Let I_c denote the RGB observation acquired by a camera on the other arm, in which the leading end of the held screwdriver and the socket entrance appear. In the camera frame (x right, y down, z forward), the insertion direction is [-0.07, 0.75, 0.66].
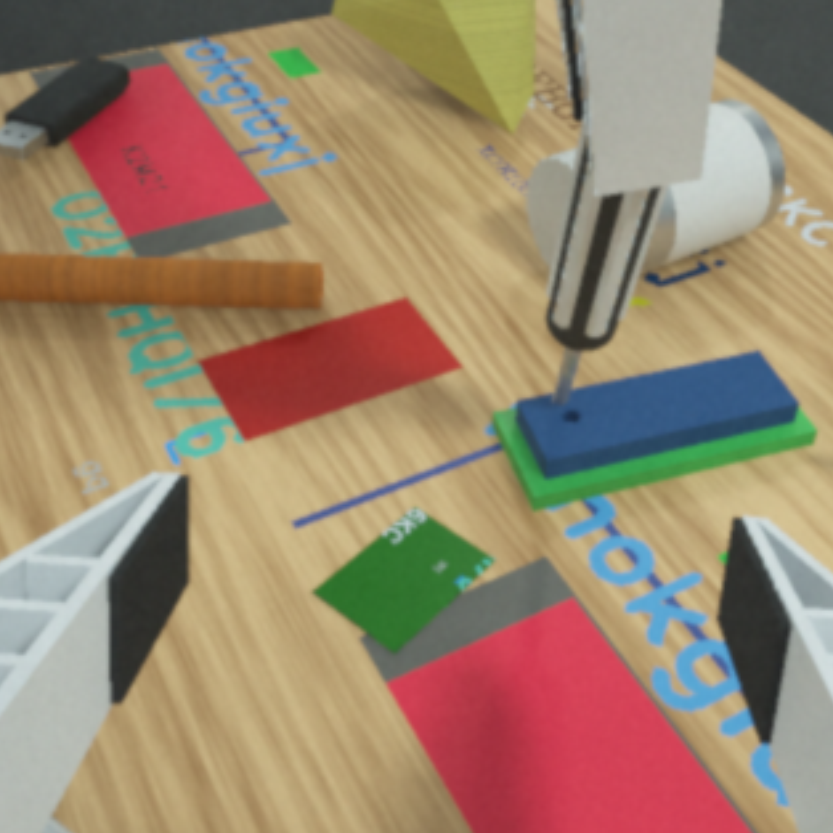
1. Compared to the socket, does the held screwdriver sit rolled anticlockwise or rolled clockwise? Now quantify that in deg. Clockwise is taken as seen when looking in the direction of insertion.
Unclear from this view: somewhere between 21° clockwise and 34° anticlockwise. I'd look again from closer, or from another side.
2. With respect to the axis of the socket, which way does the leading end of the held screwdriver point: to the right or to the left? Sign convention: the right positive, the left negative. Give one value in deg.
-5
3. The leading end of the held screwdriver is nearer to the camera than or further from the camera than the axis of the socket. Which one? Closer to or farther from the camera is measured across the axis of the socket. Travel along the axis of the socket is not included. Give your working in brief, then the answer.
Leading end at [560, 399], socket at [571, 415]
Gap along the axis ≈ 2.4 mm
Pushed straight in, it lands at [559, 406]
Its miss has a component of 7.2 px further from the camera
Scale that way ≈ 3.0 px/mm
Offset = 7.2 / 3.0 = 2.4 mm
Answer: further
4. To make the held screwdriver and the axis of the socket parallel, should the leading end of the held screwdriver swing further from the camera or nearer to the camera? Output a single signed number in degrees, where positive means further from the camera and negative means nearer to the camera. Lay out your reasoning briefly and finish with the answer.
If it were straight, the held screwdriver would be seen about 48° from end-on
It's seen about 29° from end-on
Its rear end leans 48 - 29 = 19° nearer to the camera, so its leading end points further from the camera
Answer: -19
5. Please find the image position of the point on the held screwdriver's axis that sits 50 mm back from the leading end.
[593, 274]
